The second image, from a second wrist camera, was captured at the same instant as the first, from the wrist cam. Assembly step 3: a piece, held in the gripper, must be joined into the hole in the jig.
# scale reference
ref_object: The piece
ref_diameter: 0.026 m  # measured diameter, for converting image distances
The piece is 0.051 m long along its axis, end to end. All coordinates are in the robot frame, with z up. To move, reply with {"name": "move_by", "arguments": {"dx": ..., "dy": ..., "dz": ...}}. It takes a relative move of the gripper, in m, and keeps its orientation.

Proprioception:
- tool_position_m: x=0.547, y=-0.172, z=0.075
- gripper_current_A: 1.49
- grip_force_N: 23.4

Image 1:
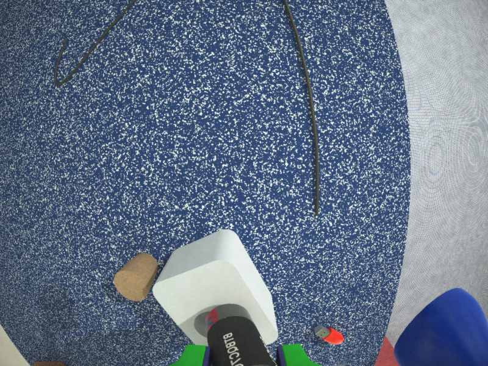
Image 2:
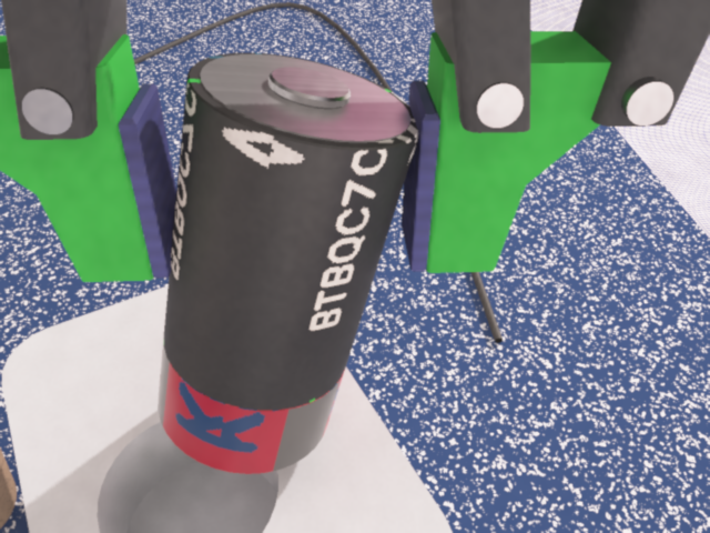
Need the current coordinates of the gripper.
x=0.547, y=-0.172, z=0.075
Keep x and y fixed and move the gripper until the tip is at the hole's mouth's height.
{"name": "move_by", "arguments": {"dx": 0.000, "dy": 0.000, "dz": -0.006}}
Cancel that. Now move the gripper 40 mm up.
{"name": "move_by", "arguments": {"dx": 0.000, "dy": 0.000, "dz": 0.040}}
